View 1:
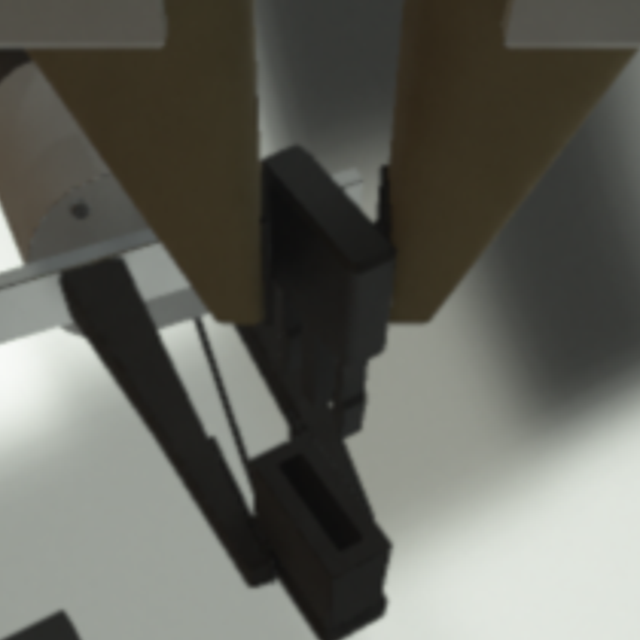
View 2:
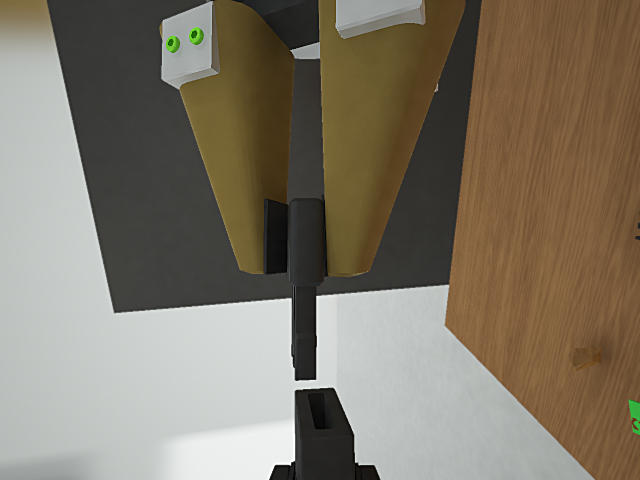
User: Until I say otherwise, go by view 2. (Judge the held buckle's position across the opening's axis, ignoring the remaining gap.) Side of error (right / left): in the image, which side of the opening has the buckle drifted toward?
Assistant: Left
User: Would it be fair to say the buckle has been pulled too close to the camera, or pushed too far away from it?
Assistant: pulled
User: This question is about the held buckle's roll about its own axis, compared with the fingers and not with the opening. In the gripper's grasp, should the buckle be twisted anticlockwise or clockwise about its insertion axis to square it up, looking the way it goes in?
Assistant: Clockwise
